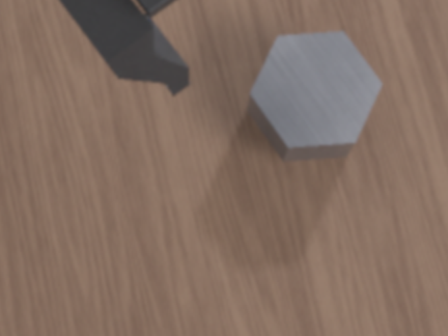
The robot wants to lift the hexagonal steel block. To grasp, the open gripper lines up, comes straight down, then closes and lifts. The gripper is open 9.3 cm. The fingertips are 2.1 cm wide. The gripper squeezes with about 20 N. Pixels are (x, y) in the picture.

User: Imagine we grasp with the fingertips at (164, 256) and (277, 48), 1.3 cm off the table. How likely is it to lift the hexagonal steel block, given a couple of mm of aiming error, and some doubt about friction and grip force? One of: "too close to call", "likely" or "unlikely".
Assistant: unlikely
